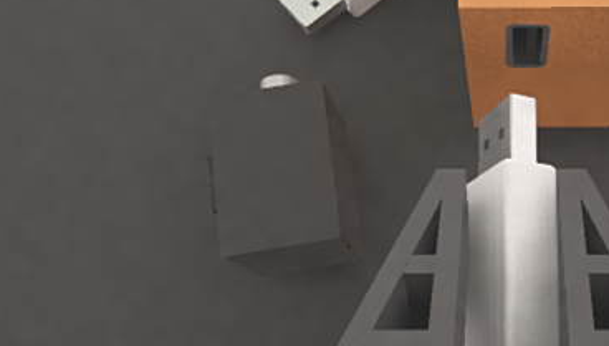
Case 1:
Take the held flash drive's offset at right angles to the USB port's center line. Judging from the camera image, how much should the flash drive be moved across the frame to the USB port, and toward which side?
3.6 mm toward the right
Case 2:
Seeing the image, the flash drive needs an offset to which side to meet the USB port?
The right
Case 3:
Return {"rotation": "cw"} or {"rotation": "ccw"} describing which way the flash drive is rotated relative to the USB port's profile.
{"rotation": "cw"}
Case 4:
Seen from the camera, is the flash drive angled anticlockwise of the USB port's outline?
No
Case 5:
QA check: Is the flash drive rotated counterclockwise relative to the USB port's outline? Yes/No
No
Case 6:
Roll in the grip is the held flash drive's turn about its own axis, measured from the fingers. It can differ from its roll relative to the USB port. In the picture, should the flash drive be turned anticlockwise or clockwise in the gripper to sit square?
anticlockwise
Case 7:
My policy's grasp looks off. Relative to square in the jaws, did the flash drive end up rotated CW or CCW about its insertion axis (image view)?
CW
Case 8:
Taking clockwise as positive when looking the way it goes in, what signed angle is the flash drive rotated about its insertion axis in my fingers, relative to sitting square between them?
28°
